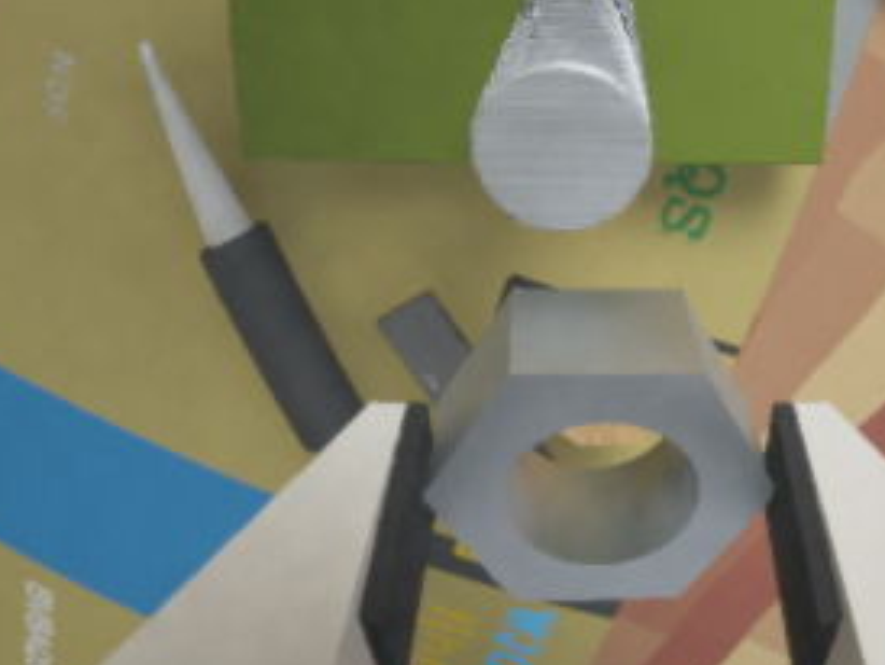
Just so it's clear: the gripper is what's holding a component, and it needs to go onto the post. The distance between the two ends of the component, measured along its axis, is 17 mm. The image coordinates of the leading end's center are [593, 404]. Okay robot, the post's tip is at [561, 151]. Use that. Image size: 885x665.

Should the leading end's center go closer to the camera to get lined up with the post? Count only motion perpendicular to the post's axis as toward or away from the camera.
yes

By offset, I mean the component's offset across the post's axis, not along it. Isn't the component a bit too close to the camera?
No

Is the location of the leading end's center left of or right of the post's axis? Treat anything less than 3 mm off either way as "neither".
right

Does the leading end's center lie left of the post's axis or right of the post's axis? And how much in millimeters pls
right, 4.8 mm

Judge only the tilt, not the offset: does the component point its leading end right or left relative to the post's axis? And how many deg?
left, 3.6 degrees

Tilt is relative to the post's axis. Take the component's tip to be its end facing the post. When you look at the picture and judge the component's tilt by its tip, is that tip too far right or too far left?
The tip is too far left.

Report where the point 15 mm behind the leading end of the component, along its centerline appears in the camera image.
[601, 486]

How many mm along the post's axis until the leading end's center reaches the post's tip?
1.3 mm

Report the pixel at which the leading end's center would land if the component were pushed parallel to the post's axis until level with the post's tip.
[593, 397]

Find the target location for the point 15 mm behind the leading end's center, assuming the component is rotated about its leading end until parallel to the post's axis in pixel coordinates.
[592, 487]
